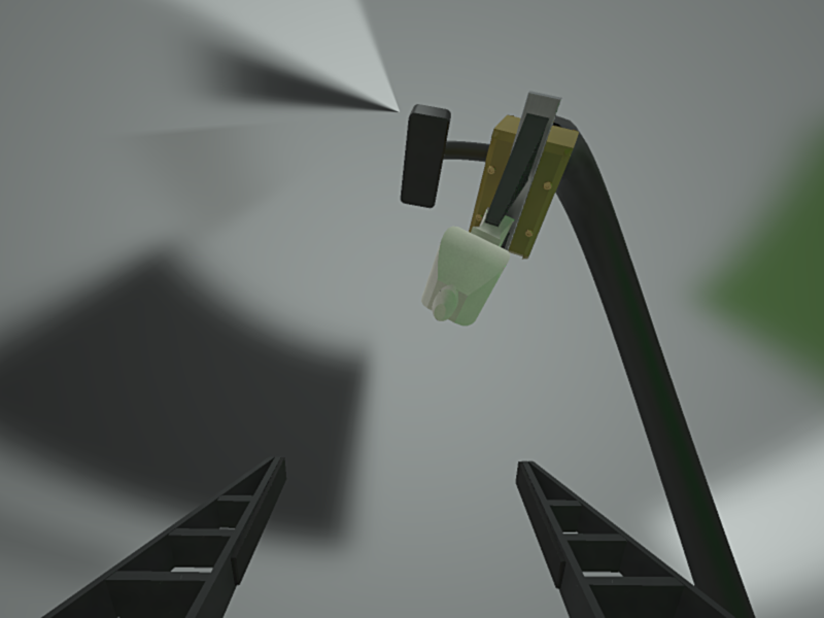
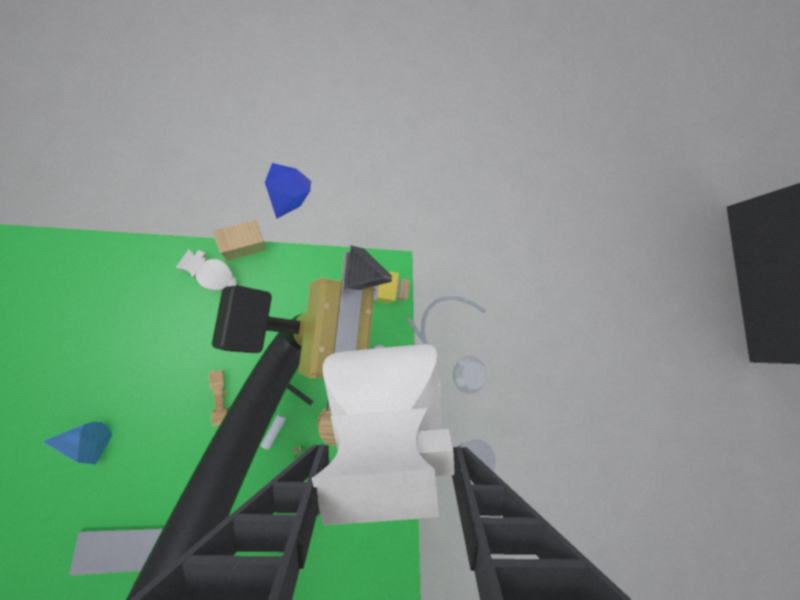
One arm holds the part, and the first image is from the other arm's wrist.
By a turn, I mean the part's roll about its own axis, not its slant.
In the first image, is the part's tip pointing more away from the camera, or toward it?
toward
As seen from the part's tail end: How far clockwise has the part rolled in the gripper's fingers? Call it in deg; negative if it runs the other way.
-8
